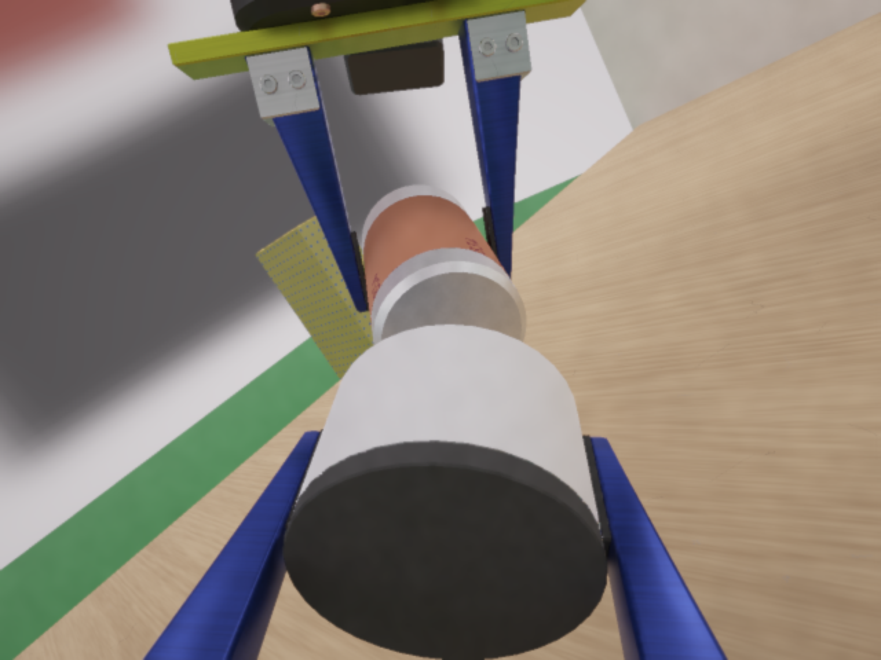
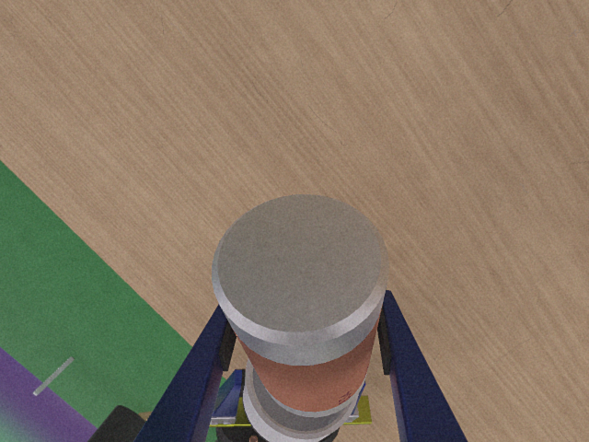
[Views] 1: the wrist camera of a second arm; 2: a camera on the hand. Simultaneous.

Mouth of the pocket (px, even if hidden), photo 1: (454, 427)
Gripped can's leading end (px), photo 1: (452, 337)
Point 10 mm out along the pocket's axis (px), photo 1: (456, 398)
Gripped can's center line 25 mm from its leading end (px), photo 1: (437, 295)
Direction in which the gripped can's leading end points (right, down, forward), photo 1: [0.16, 0.52, -0.84]
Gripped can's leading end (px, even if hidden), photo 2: (312, 359)
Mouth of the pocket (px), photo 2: (303, 373)
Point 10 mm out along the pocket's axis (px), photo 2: (307, 367)
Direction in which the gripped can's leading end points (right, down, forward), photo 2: [0.09, 0.61, 0.79]
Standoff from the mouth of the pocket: 31.6 mm
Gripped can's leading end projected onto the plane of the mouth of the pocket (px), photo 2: (299, 381)
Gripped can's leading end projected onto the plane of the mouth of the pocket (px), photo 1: (444, 416)
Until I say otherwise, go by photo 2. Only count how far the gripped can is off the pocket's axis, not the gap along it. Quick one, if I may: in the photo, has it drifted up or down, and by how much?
Down, 3.3 mm
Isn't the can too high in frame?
No
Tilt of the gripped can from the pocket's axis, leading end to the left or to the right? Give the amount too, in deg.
14 degrees right
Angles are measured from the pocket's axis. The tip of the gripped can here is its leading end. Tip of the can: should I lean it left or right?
Left.
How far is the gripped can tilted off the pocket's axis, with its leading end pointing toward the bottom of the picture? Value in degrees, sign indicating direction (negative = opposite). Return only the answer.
1
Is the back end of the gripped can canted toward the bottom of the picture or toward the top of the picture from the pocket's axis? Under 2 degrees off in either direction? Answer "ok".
ok
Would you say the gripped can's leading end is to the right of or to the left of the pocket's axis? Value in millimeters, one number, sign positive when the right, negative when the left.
-1.9
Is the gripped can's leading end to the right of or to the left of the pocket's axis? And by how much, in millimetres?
1.9 mm left
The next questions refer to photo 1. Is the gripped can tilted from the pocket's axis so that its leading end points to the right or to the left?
Right
